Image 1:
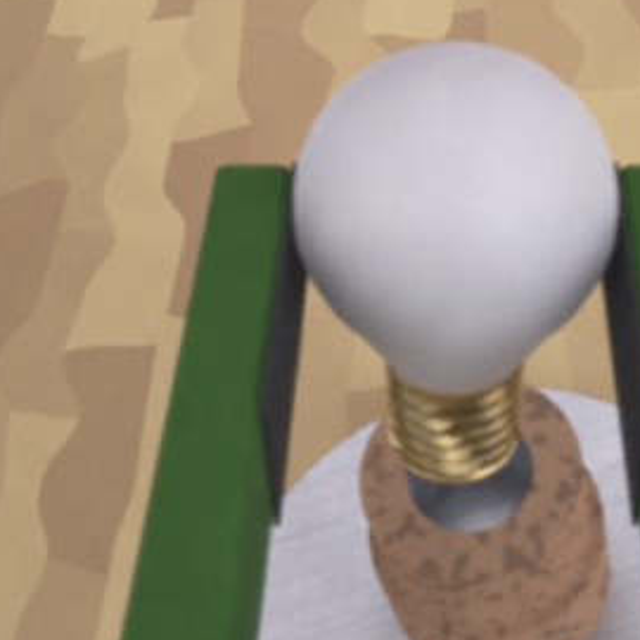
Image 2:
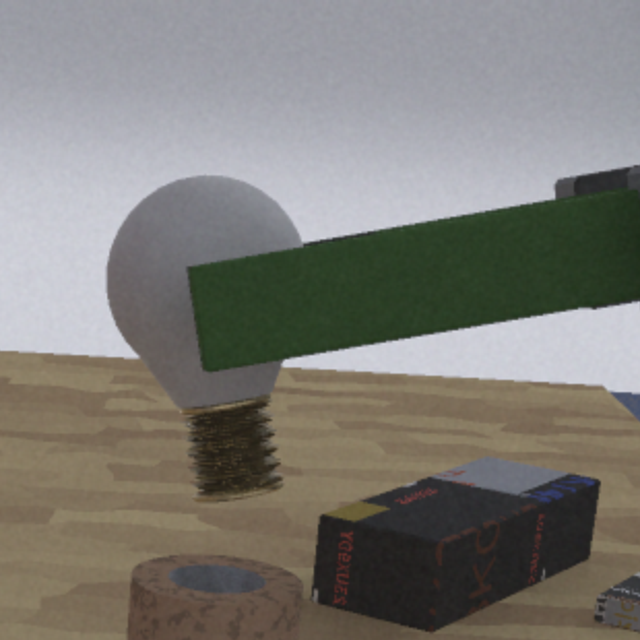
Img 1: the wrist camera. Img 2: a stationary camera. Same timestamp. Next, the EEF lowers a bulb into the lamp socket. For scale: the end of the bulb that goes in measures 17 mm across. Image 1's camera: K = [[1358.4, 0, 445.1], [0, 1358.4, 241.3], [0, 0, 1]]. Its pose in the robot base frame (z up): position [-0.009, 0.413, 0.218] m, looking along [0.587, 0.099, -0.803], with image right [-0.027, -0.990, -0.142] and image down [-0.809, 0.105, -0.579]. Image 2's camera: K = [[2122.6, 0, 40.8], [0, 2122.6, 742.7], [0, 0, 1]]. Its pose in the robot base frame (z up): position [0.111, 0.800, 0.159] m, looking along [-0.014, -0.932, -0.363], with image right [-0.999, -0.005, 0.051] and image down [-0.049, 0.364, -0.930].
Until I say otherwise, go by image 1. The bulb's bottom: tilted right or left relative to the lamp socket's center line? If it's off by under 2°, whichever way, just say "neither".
left
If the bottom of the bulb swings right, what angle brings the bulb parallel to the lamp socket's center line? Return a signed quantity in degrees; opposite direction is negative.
11
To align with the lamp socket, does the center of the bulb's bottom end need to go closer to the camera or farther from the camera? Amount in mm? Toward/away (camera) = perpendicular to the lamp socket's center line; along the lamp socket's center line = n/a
2.5 mm farther
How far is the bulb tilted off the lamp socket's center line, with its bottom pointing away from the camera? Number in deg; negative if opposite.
-11
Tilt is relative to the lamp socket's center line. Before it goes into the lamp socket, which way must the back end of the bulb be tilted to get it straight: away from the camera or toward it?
The back end must be tilted 11° toward the camera.
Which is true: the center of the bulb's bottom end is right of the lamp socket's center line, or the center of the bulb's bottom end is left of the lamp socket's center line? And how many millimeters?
0.7 mm left
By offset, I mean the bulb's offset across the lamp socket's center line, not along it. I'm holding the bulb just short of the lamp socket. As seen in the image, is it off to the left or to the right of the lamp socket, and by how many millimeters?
To the left, 0.7 mm
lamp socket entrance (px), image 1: (469, 471)
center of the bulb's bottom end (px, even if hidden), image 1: (453, 434)
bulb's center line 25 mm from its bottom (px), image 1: (454, 291)
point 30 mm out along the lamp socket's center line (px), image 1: (437, 360)
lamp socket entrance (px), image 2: (217, 578)
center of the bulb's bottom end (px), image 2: (238, 494)
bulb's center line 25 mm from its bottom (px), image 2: (217, 353)
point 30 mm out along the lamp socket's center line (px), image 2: (230, 415)
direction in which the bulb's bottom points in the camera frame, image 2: [0.17, 0.96, 0.22]
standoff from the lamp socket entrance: 15.9 mm
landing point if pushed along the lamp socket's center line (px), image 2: (231, 579)
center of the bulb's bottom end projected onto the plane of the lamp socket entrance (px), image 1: (469, 488)
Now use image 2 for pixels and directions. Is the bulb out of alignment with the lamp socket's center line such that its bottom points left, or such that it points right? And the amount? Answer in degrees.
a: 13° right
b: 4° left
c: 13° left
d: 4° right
a
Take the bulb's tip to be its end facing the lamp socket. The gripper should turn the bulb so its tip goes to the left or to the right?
So the tip goes to the left.
